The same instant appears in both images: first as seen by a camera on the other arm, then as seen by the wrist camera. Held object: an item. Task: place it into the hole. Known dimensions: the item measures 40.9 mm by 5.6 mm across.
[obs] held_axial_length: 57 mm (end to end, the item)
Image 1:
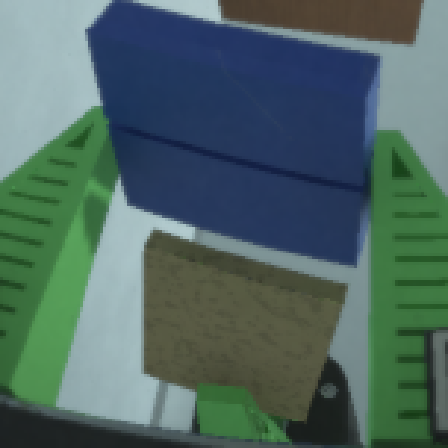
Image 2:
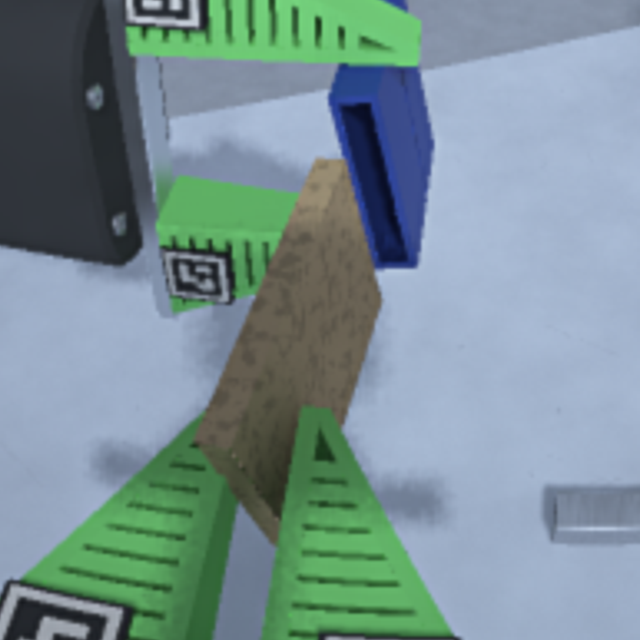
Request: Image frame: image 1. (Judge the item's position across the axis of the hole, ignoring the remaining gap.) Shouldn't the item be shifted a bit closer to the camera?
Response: No
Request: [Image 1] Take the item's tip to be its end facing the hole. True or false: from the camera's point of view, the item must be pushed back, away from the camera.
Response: True
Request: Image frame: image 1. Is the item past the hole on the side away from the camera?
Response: No
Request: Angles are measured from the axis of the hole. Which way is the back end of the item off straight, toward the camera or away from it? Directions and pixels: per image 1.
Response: Toward the camera, by 5°.
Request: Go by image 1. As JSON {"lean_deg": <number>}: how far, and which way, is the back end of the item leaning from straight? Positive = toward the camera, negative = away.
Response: {"lean_deg": 5}
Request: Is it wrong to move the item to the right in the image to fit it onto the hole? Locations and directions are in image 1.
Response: No
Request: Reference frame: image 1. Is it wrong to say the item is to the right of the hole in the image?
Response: Yes
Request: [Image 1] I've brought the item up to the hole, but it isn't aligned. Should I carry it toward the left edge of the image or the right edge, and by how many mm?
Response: The right edge, 1.0 mm
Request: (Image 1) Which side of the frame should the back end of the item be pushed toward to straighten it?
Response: Right
